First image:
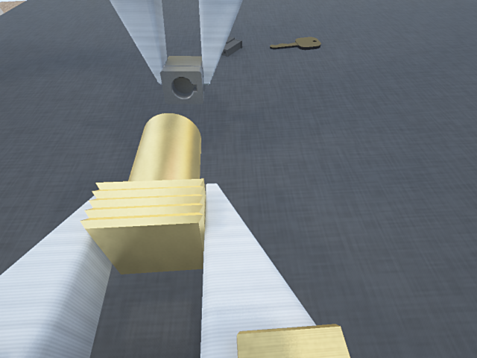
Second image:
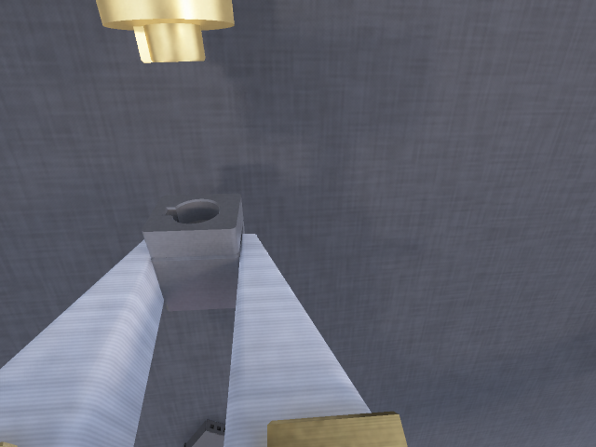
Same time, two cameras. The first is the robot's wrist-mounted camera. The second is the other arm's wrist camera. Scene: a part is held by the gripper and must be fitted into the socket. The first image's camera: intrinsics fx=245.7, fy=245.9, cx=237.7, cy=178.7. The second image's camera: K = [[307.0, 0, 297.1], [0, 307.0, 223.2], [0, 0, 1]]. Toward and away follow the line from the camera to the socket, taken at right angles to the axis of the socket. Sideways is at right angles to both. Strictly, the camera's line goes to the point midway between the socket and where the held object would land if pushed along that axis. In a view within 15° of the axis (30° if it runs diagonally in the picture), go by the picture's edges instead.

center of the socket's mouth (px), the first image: [182, 88]
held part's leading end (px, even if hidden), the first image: [174, 130]
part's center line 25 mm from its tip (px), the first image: [167, 174]
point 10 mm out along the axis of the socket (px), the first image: [180, 97]
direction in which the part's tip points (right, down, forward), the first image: [-0.08, -0.73, 0.68]
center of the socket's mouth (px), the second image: [196, 210]
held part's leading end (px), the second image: [179, 61]
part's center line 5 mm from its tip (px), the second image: [173, 29]
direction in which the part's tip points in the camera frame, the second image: [0.03, 0.88, 0.47]
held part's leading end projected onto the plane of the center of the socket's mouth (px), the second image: [203, 198]
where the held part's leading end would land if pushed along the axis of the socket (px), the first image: [182, 99]
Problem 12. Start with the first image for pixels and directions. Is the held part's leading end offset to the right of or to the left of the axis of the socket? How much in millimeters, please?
1.4 mm right
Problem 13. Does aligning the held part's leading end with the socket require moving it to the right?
no
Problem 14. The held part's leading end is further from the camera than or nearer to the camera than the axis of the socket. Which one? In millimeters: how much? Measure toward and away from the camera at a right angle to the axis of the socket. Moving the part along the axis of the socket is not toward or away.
5.3 mm further
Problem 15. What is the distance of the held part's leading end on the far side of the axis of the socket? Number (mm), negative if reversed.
5.3
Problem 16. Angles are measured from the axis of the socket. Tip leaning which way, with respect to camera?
Toward the camera.
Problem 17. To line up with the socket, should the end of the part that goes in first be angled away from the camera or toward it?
away
